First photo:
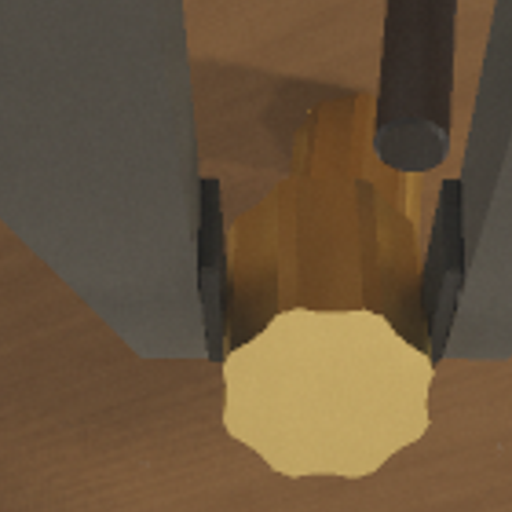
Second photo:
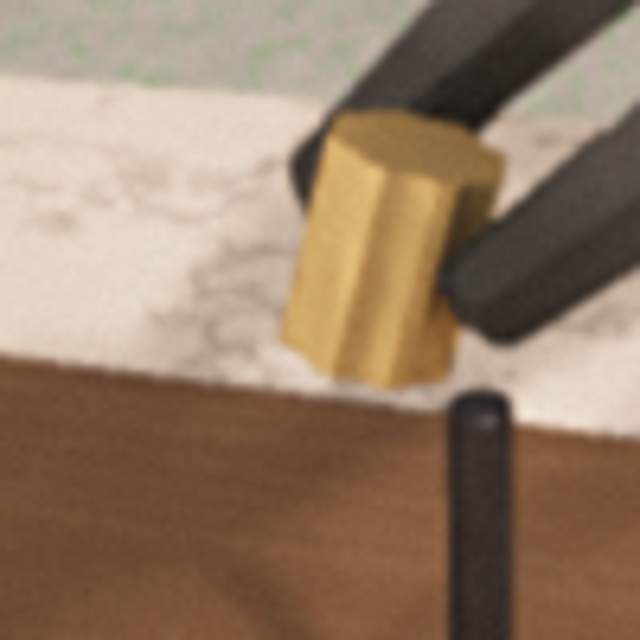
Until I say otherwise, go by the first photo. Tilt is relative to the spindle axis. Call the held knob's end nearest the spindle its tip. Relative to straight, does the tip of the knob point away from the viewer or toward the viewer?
away

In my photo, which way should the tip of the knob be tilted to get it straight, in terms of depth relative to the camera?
Toward the camera

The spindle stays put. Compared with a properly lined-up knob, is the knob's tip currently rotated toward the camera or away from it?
The tip is rotated 15° away from the camera.

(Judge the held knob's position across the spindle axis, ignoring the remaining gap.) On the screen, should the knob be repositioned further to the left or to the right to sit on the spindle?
It should be repositioned further to the right.

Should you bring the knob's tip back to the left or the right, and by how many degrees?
The right, 5°

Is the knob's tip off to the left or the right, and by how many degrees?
The left, 5°

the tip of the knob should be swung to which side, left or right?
right

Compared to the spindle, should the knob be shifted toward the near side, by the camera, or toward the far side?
Toward the near side, 9 mm.

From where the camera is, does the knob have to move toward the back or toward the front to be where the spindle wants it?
front

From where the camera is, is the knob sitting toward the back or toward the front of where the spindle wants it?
back
